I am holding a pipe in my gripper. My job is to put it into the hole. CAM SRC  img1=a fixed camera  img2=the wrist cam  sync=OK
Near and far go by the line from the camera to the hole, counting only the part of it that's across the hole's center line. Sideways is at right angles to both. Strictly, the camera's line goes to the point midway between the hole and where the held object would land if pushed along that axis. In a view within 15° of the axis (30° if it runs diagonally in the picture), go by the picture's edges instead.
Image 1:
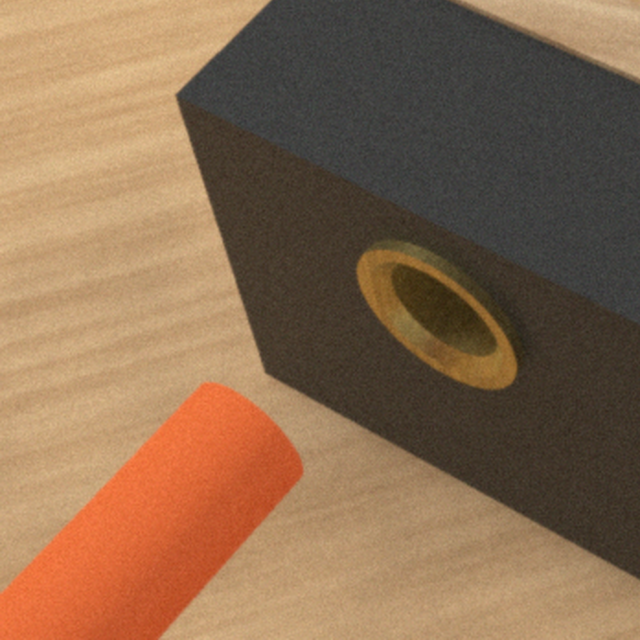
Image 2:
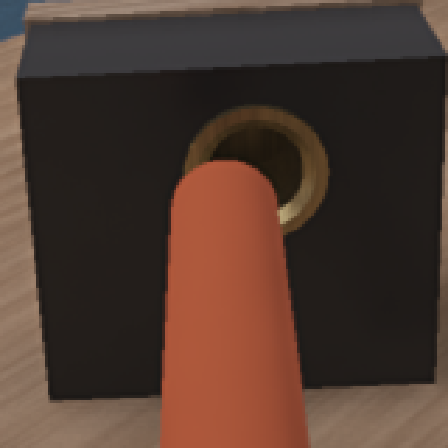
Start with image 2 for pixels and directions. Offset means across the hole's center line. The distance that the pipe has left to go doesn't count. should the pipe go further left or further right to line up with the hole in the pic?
further right

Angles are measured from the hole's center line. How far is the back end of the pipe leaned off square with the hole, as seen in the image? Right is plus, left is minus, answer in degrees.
-2°

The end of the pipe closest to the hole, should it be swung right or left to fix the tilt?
It should be swung left.

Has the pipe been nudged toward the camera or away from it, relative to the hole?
Toward it

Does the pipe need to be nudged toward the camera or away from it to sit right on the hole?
Away from it

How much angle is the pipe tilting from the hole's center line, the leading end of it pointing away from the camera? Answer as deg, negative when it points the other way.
2

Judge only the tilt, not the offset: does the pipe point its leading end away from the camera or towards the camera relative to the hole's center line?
away
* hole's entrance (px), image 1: (435, 320)
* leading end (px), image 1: (250, 431)
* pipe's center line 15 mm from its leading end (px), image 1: (164, 525)
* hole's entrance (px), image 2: (256, 176)
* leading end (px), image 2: (224, 210)
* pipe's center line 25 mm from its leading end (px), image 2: (227, 280)
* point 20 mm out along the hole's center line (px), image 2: (264, 224)
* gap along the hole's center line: 0.028 m
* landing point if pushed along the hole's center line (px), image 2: (217, 144)
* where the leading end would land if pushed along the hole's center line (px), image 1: (387, 270)

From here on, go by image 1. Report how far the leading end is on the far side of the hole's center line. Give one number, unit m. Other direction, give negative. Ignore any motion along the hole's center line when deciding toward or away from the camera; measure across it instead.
-0.002

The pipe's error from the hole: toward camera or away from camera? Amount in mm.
Toward camera, 2 mm.

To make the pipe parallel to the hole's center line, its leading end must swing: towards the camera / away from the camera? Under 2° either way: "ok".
ok

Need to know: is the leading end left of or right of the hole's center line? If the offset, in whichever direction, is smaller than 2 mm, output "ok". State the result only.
left

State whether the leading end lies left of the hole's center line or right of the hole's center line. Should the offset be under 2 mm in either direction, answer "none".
left
